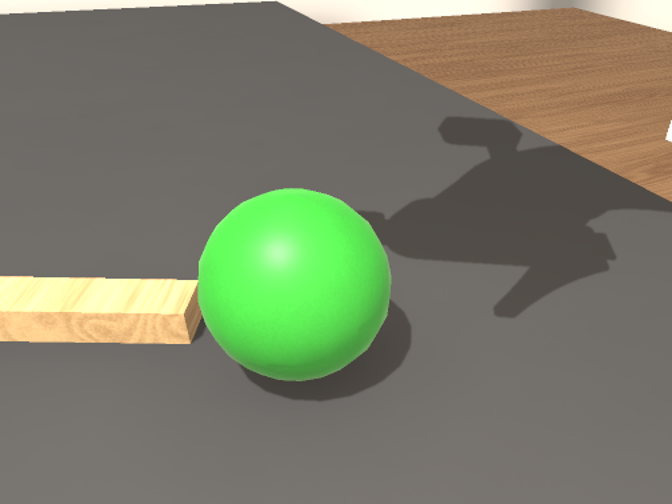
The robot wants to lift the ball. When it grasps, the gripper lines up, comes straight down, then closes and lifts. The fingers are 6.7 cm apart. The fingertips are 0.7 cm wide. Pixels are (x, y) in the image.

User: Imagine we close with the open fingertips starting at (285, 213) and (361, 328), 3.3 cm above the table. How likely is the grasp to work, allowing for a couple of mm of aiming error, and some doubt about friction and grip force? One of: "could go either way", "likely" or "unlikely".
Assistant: likely
